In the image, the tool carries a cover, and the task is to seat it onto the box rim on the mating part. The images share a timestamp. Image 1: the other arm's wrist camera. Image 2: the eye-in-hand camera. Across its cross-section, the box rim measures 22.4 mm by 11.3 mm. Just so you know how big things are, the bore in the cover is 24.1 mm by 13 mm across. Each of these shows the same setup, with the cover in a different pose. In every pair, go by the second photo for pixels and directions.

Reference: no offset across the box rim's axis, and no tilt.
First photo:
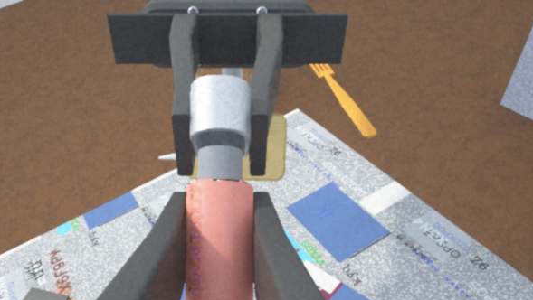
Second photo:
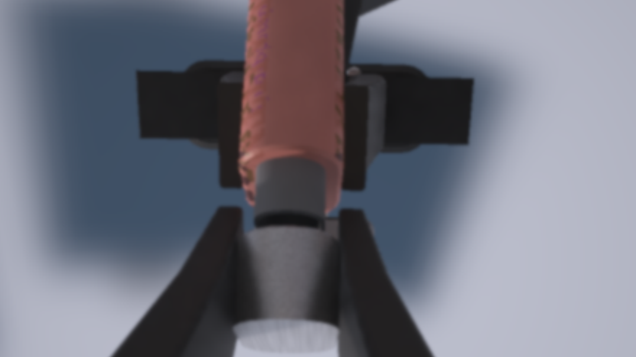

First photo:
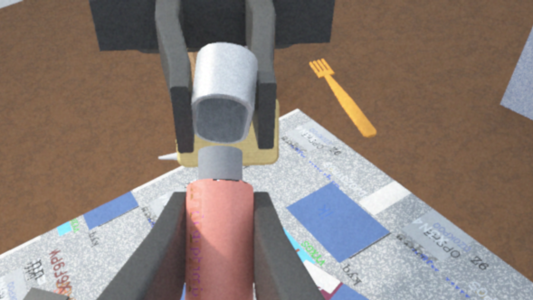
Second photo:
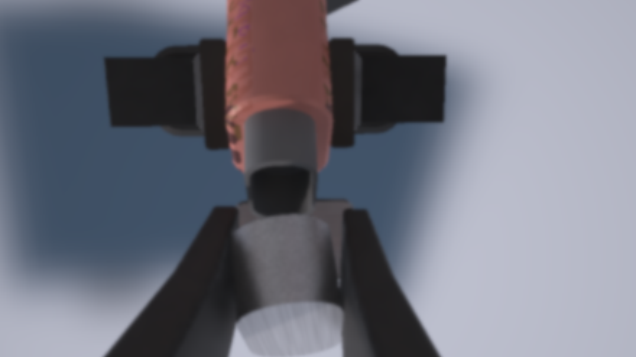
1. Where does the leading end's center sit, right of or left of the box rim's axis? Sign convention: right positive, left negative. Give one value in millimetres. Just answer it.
0
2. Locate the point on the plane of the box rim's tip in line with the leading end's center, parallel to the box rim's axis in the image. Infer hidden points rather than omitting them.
[282, 205]

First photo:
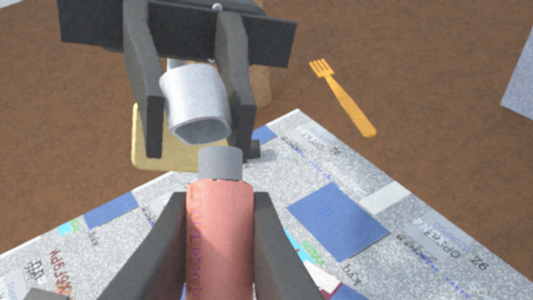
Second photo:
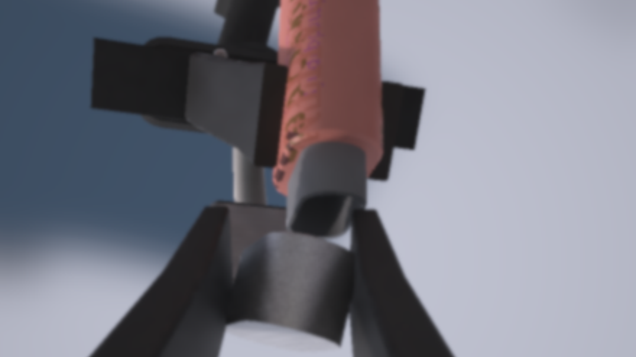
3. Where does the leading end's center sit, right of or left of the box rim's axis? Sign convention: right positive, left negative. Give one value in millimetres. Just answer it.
-4
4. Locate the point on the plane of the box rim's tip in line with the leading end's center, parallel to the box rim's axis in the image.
[299, 209]

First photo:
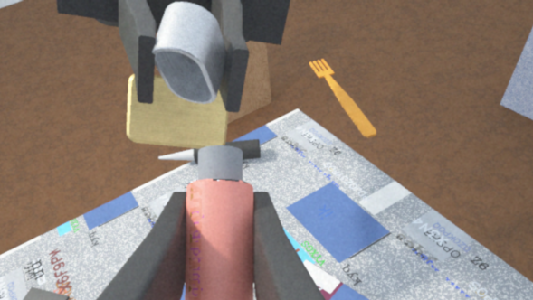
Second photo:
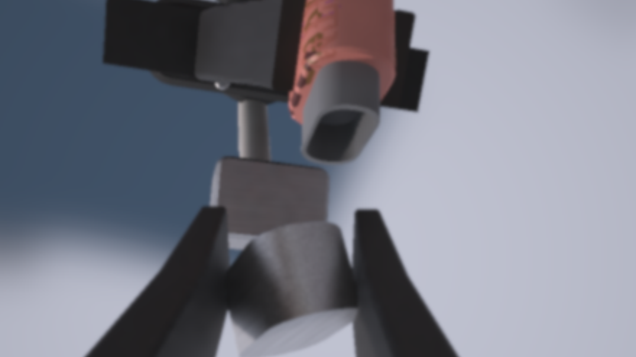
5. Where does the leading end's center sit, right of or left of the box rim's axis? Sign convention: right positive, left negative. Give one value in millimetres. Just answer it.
-10
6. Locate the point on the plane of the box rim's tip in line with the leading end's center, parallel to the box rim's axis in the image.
[284, 123]

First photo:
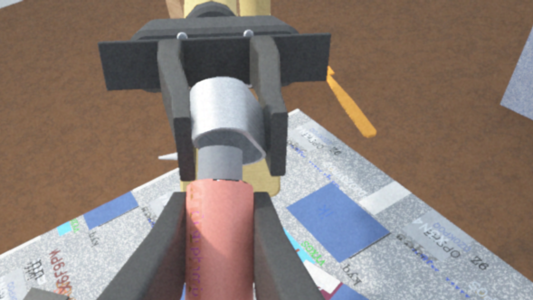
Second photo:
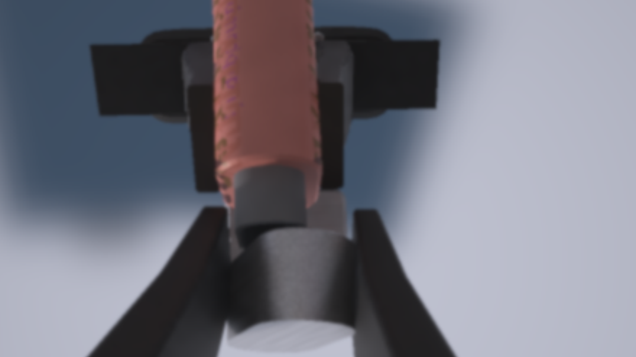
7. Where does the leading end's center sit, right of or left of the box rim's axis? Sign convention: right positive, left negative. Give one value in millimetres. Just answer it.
3
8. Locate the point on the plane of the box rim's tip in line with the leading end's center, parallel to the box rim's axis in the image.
[289, 240]

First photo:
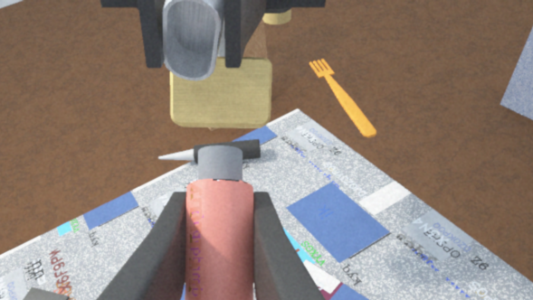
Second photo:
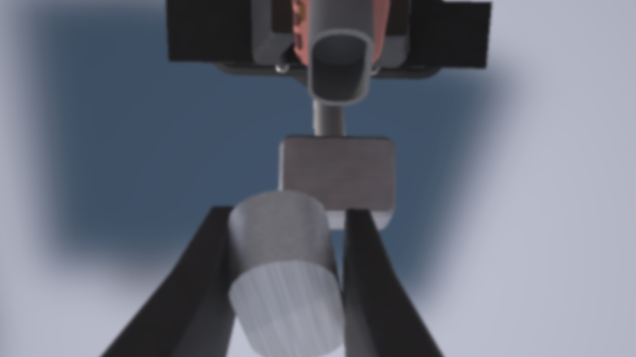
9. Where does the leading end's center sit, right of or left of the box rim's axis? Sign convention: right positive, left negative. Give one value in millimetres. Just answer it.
-9
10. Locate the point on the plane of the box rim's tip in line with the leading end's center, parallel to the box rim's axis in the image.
[291, 78]
